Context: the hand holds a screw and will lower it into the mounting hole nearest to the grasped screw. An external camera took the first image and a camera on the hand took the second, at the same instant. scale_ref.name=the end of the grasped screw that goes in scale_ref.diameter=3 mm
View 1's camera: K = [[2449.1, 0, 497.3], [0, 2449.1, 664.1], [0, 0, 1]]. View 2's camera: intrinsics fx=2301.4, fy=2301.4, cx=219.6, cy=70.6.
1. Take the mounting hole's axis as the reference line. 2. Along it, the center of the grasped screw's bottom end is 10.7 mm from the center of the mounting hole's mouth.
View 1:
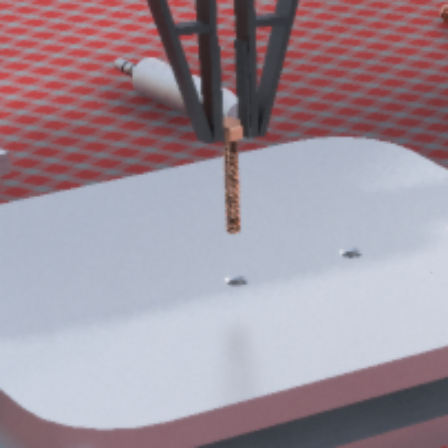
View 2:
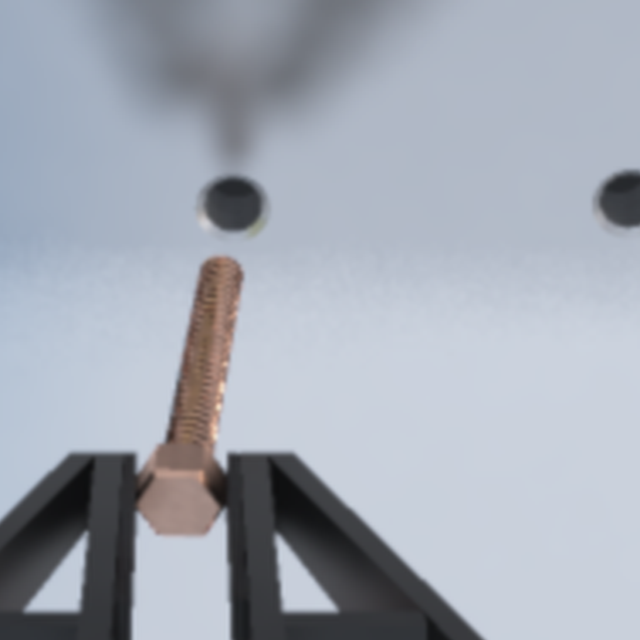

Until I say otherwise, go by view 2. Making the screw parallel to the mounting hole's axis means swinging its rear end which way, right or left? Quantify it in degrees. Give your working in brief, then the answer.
Leading end at [221, 272]
20 mm back along its center line: [186, 463]
If it were straight, that would be at [206, 425]
The difference has a component of 16.9 px left
At about 17.53 px/mm, that's 16.9 / 17.53 = 1.0 mm
Its rear end leans asin(1.0 / 20) = 3° that way, so its leading end points right
So: 3° right
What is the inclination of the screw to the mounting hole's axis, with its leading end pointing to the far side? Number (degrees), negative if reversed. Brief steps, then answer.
Leading end at [221, 272]
20 mm back along its center line: [186, 463]
If it were straight, that would be at [206, 425]
The difference has a component of 42.2 px to the far side
At about 15.39 px/mm, that's 42.2 / 15.39 = 2.7 mm
Its rear end leans asin(2.7 / 20) = 8° that way, so its leading end points to the near side
So: -8
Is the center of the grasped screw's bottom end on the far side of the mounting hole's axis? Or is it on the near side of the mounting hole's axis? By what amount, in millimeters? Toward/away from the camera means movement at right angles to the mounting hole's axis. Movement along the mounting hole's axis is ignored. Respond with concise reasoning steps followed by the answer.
View 2: leading end at [221, 272], mounting hole at [232, 208]
View 1: leading end at [233, 230], mounting hole at [237, 280]
Let g be the gap along the axis, d the offset away from view 2's camera, and s the offset to the right in view 2
s ≈ -0.3 mm
In view 2 it looks 4.2 mm out along the axis: 0.41 g + 0.91 d = 4.2
In view 1 it looks 9.9 mm out along the axis: 0.92 g - 0.36 d + 0.15 s = 9.9
Solving: g = 10.7 mm, d = -0.2 mm
So: 0.2 mm to the near side
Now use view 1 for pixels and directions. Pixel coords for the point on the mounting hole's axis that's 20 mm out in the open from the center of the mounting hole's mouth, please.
[233, 186]
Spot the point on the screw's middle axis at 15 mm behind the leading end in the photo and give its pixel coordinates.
[231, 163]
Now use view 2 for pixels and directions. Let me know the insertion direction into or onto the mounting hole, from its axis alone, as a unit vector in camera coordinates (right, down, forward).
[0.04, -0.35, 0.94]
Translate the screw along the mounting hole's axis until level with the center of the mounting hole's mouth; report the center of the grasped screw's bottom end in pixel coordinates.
[228, 206]
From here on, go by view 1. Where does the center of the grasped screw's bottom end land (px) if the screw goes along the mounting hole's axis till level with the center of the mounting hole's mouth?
[235, 280]
